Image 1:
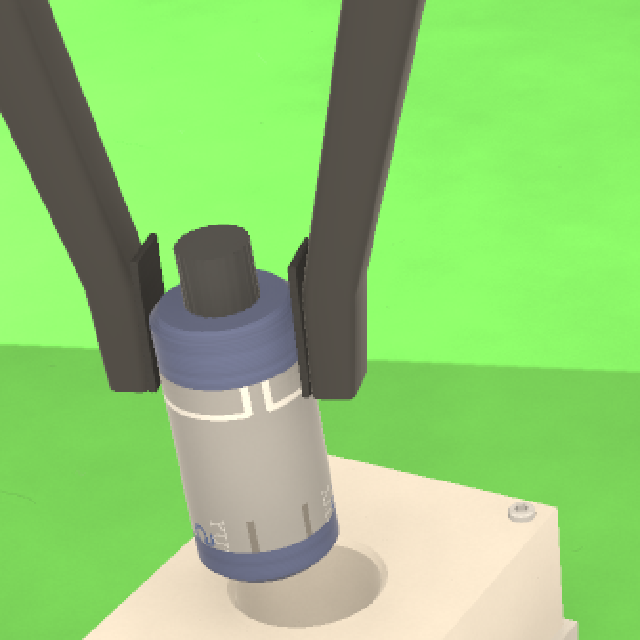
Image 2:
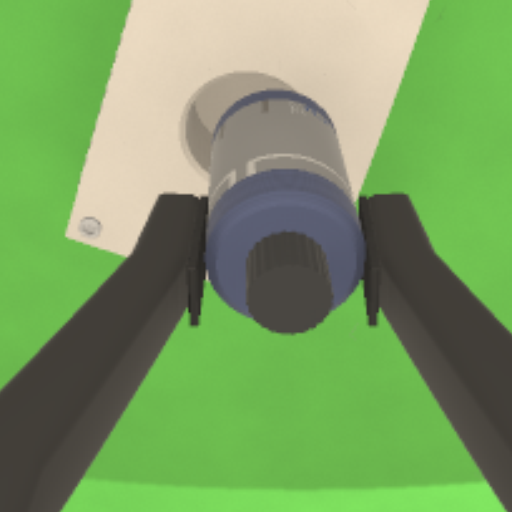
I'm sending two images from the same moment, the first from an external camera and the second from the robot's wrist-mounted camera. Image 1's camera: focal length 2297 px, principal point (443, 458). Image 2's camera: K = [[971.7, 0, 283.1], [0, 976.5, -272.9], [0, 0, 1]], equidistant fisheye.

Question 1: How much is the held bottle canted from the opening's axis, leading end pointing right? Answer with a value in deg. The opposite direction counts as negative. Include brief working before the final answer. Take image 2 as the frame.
Leading end at (274, 143)
50 mm back along its center line: (284, 248)
If it were straight, that would be at (272, 252)
The difference has a component of 12.1 px right
At about 5.54 px/mm, that's 12.1 / 5.54 = 2.2 mm
Its rear end leans asin(2.2 / 50) = 3° that way, so its leading end points left
=> -3
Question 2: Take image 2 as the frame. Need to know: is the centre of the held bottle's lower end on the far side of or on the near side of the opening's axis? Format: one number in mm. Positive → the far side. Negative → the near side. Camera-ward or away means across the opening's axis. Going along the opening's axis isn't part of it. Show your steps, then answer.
Image 2: leading end at (274, 143), opening at (247, 134)
Image 1: leading end at (269, 546), opening at (307, 579)
Let g be the gap along the axis, d the offset away from image 2's camera, and s the offset to the right in image 2
s ≈ 6.5 mm
In image 2 it looks 1.7 mm out along the axis: 0.4 g + 0.91 d - 0.03 s = 1.7
In image 1 it looks 7.5 mm out along the axis: 0.83 g + 0.52 d + 0.2 s = 7.5
Solving: g = 8.5 mm, d = -1.7 mm
=> -1.7
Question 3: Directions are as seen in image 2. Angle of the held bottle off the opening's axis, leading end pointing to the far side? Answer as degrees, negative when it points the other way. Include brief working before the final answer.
If it were straight, the held bottle would be seen about 24° from end-on
It's seen about 23° from end-on
Its rear end leans 24 - 23 = 1° to the near side, so its leading end points to the far side
=> +1
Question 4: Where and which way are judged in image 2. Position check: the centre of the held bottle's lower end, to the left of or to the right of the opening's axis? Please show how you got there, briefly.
Leading end at (274, 143), opening at (247, 134)
Gap along the axis ≈ 8.6 mm
Pushed straight in, it lands at (275, 129)
Its miss has a component of 27.5 px right
Scale that way ≈ 4.22 px/mm
Offset = 27.5 / 4.22 = 6.5 mm
=> right
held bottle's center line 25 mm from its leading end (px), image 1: (249, 441)
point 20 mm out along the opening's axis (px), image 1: (297, 496)
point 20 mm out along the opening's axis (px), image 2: (244, 170)
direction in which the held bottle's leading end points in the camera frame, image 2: [-0.05, 0.02, 1.00]
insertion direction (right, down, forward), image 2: [0.00, 0.00, 1.00]
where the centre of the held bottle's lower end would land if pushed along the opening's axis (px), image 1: (274, 582)
